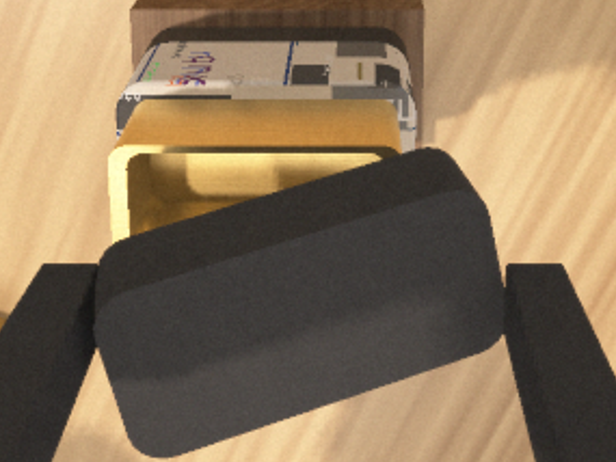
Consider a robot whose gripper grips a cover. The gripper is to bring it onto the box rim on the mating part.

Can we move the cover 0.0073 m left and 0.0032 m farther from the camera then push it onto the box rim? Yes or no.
No. Tilt the cover's back end 12° left, pivoting on its leading end. Twist it 12° clockwise, as seen from its back end. Then make that move, and push it straight on.
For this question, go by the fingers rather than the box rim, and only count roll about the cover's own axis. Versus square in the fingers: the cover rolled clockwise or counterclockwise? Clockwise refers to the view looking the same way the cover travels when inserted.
Counterclockwise
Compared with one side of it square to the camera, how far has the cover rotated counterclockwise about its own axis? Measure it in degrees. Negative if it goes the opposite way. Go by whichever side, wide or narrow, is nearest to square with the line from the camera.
-1
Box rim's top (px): [256, 205]
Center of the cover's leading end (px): [295, 268]
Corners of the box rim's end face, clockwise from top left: [106, 145], [403, 145], [402, 263], [113, 263]
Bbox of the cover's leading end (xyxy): [87, 137, 482, 400]
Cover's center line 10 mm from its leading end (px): [306, 309]
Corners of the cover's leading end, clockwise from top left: [87, 247], [451, 137], [482, 287], [137, 400]
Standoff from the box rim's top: 0.0225 m
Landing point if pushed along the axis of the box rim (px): [302, 194]
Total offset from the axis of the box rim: 0.0079 m
